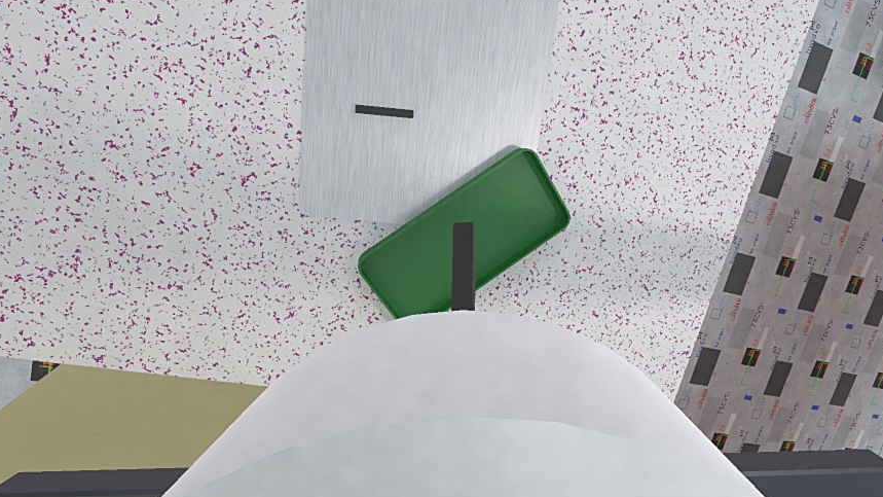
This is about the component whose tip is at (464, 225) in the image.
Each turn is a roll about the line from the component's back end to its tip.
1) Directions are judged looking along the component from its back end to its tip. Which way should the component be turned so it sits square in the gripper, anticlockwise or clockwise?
Clockwise

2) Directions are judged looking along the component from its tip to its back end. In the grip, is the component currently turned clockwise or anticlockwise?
Clockwise

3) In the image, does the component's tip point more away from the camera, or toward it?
Away
